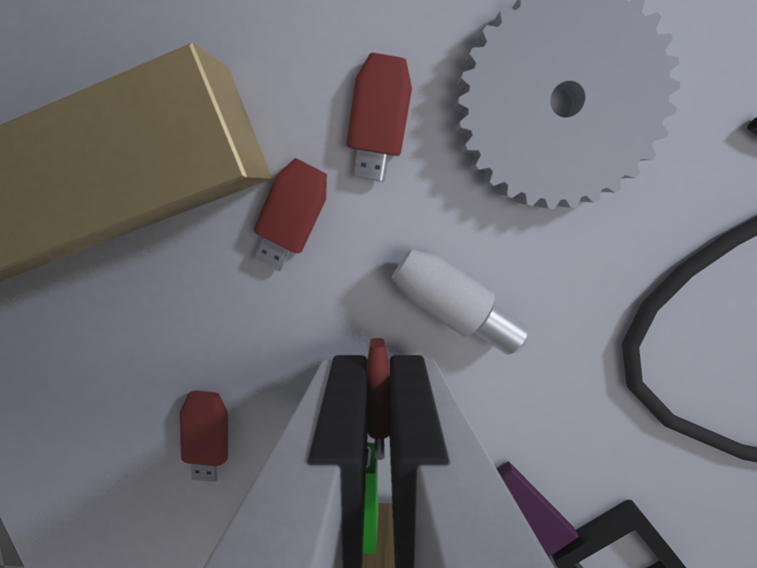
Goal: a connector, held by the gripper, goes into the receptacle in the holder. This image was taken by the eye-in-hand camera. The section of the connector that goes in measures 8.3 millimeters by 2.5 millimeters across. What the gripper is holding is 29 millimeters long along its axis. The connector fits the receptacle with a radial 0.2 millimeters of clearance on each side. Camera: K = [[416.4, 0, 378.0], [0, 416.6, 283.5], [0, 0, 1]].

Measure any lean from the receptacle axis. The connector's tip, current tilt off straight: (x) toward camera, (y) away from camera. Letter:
x

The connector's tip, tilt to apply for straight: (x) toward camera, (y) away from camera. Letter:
y

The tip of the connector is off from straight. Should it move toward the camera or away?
away

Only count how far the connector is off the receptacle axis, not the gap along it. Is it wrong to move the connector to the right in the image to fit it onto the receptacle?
Yes

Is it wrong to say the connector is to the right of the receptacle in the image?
No

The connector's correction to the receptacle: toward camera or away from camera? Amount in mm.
Away from camera, 3.5 mm.
